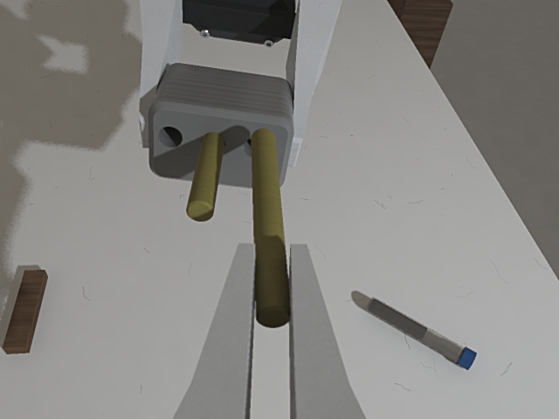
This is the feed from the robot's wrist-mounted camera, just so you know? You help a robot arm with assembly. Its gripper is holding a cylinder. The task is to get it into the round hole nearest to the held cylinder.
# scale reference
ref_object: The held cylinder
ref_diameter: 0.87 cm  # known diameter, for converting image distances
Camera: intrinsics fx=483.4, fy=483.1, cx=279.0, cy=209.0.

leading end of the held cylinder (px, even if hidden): (263, 137)
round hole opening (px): (255, 148)
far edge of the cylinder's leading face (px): (262, 146)
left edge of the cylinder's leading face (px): (252, 137)
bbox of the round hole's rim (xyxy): [243, 137, 267, 158]
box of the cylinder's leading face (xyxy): [252, 128, 273, 146]
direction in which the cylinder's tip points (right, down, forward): [-0.06, -0.67, 0.74]
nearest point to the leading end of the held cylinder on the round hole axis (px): (254, 162)
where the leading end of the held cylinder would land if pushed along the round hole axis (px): (263, 123)
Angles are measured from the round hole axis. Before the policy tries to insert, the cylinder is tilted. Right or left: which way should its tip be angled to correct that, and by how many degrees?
Right, 3 degrees
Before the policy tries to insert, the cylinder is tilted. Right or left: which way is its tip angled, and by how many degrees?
Left, 3 degrees
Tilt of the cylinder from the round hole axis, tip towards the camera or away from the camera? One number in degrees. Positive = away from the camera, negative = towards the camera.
-3
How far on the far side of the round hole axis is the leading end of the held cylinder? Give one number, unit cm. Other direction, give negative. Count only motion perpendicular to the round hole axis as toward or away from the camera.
-1.07
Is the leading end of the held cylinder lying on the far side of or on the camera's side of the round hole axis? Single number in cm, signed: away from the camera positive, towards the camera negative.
-1.07
